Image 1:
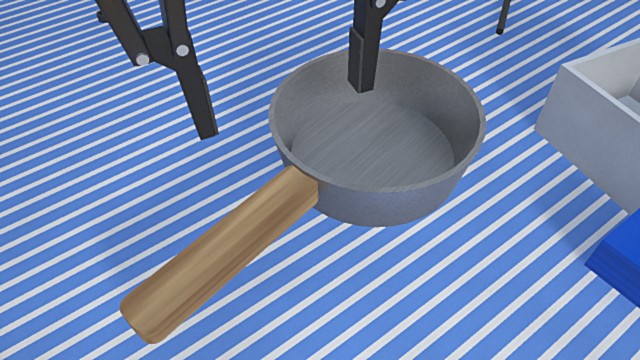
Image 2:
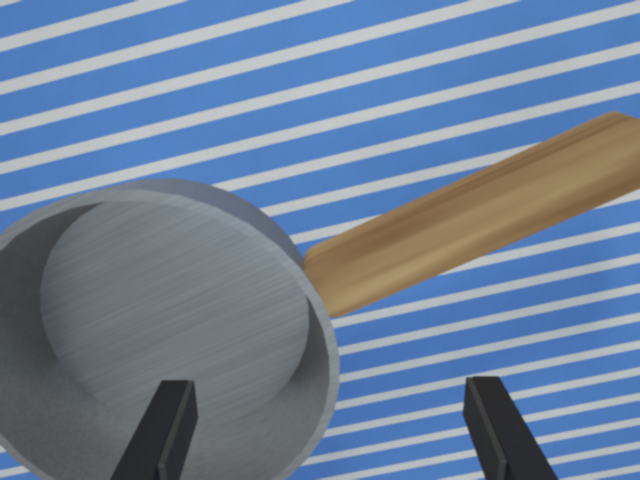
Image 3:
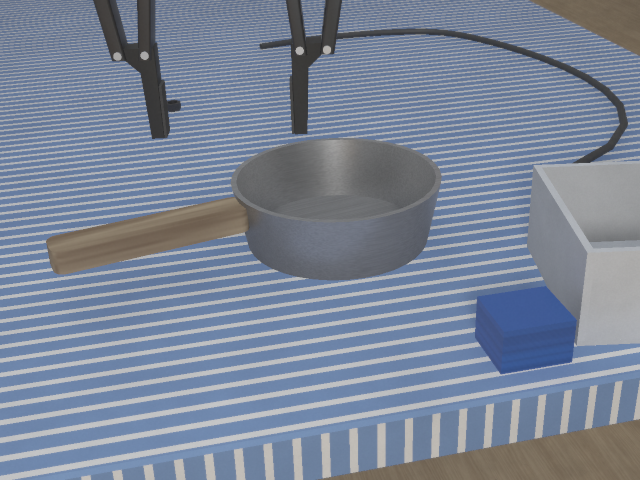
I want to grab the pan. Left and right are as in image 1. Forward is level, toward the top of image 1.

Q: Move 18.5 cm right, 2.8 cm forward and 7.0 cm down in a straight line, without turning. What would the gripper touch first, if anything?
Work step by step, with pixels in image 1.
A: Path of the gripper's tip: (286, 106) to (586, 158)
Height above the table: 7.8 cm to 0.9 cm
After 13.3 cm, a finger hits the pan at (456, 168).
Answer: The pan
